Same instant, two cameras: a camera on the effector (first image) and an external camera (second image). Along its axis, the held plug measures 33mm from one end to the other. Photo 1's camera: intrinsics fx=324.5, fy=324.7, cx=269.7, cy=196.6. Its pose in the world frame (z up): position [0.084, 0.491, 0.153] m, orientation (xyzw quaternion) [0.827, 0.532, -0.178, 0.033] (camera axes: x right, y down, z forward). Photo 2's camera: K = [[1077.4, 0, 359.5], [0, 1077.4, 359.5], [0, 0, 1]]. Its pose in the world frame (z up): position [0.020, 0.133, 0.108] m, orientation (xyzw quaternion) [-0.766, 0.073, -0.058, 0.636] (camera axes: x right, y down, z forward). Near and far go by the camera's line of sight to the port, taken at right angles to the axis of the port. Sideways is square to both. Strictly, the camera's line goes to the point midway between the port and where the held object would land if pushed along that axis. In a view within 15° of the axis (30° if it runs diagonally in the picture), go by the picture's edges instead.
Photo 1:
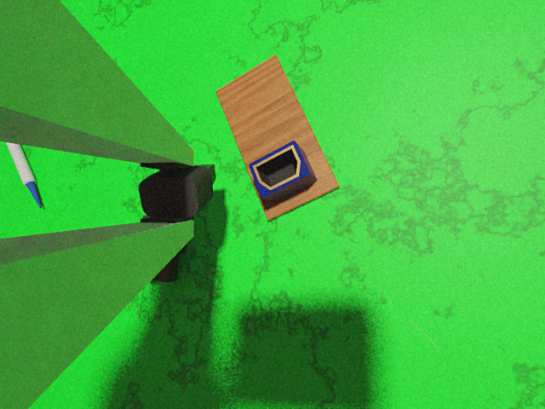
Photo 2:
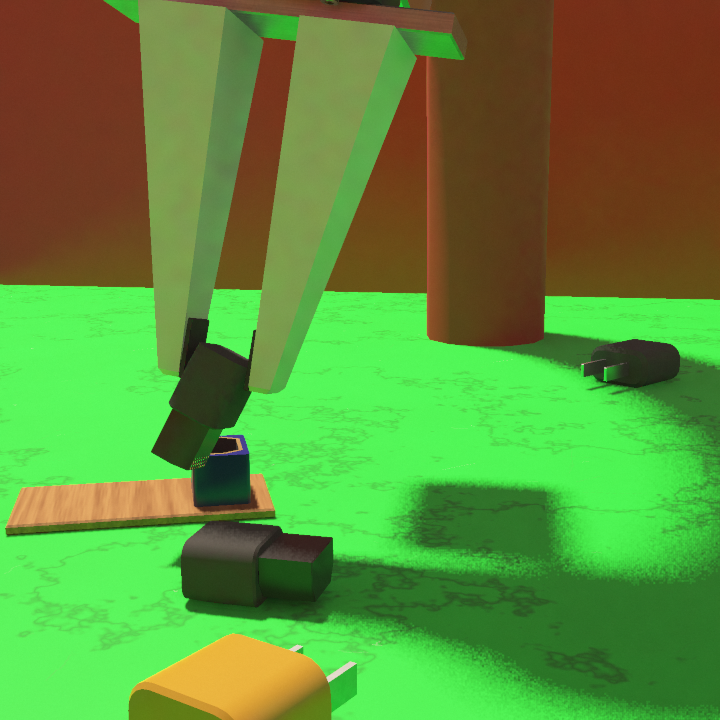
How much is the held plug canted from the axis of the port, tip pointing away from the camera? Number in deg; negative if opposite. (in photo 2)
-1.7

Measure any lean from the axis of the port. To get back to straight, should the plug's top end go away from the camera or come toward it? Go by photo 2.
Toward

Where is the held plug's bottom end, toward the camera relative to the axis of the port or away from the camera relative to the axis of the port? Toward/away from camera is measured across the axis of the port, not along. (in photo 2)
toward

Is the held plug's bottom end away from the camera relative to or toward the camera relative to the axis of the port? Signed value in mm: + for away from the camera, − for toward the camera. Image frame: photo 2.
-36

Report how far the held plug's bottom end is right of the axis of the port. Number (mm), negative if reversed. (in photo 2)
-12

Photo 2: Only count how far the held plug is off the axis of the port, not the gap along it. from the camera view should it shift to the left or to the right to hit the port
to the right

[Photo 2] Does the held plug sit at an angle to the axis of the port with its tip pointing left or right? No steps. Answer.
left

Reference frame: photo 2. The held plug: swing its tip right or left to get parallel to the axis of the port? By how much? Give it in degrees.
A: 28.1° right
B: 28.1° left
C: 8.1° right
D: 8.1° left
A

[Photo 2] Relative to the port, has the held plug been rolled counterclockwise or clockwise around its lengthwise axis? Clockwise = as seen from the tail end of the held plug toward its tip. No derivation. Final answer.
clockwise
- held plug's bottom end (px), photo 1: [197, 176]
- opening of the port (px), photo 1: [278, 169]
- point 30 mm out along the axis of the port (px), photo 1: [252, 151]
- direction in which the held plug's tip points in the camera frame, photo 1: [0.11, -0.30, 0.95]
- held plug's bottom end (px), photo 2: [179, 459]
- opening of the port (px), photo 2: [218, 445]
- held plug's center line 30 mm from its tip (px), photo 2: [227, 365]
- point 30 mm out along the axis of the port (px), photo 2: [216, 351]
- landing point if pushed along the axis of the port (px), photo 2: [179, 480]
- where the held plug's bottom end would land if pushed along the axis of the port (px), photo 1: [203, 179]
